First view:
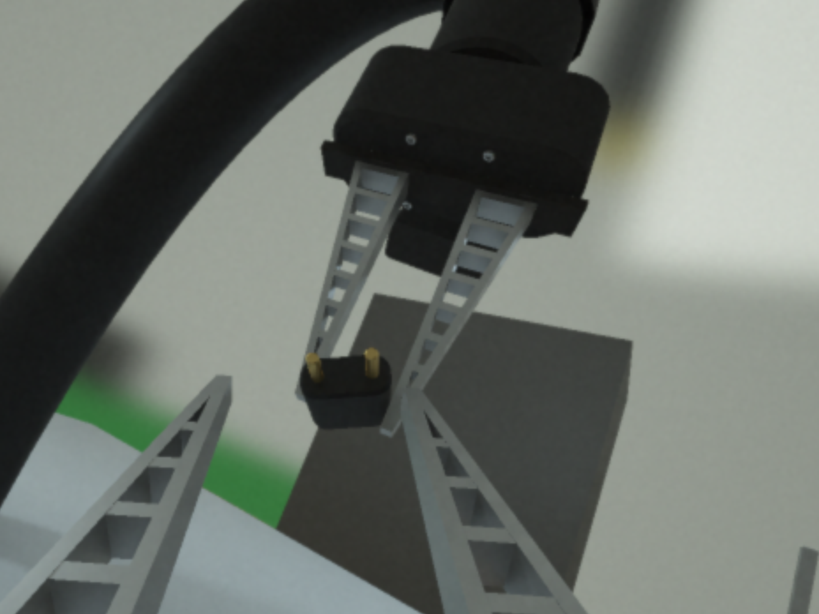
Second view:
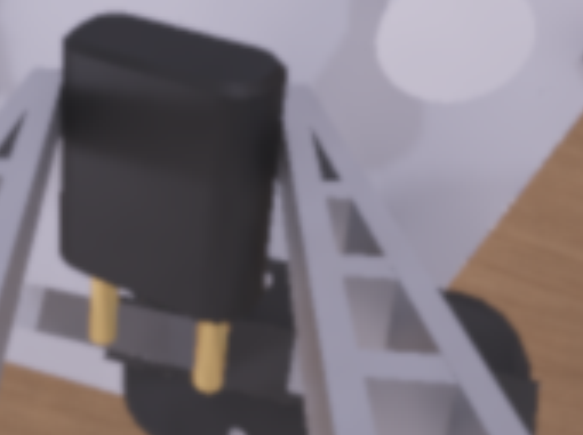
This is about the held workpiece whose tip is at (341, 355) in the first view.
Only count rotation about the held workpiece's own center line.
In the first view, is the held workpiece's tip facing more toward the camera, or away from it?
Toward
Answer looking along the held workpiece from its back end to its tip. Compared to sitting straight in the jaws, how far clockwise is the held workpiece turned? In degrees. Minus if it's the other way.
26.7
